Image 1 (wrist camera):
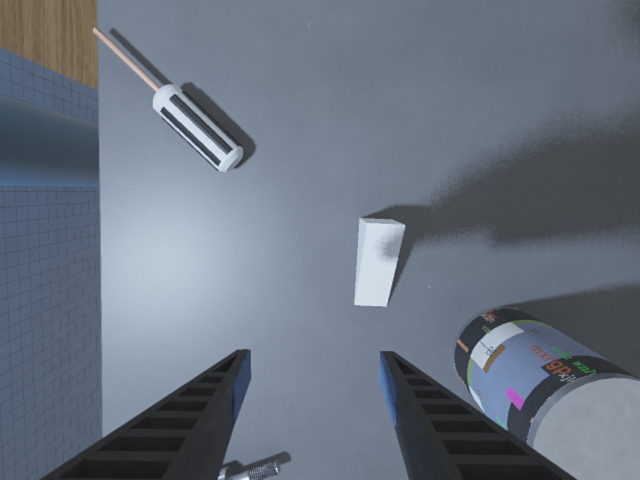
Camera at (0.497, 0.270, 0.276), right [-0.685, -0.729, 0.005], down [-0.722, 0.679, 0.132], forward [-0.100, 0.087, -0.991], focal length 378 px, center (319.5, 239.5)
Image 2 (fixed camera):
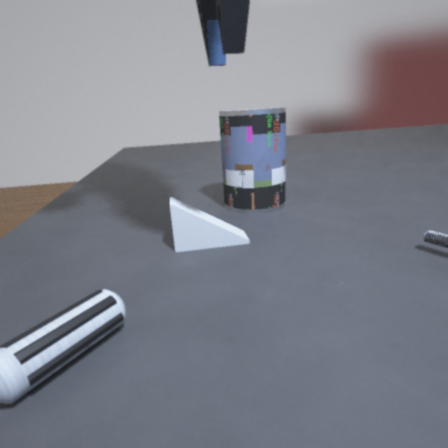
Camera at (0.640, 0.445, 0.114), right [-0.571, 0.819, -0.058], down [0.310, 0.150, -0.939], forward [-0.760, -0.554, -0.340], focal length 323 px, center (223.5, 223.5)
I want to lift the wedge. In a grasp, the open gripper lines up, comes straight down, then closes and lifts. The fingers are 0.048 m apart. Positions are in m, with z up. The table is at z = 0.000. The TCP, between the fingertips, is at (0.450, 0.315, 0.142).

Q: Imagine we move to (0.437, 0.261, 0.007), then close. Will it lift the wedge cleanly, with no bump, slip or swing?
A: Yes.

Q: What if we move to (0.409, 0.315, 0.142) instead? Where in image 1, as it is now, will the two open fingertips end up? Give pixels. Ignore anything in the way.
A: (326, 437) and (451, 438)

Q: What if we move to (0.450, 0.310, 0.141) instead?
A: (262, 353) and (389, 354)

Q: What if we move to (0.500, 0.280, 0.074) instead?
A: (256, 197) and (346, 198)

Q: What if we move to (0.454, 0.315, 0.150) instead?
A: (239, 367) and (376, 369)

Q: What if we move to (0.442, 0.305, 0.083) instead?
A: (296, 310) and (386, 311)

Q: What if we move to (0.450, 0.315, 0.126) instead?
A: (258, 346) and (373, 347)

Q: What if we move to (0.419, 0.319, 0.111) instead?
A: (304, 386) and (408, 387)
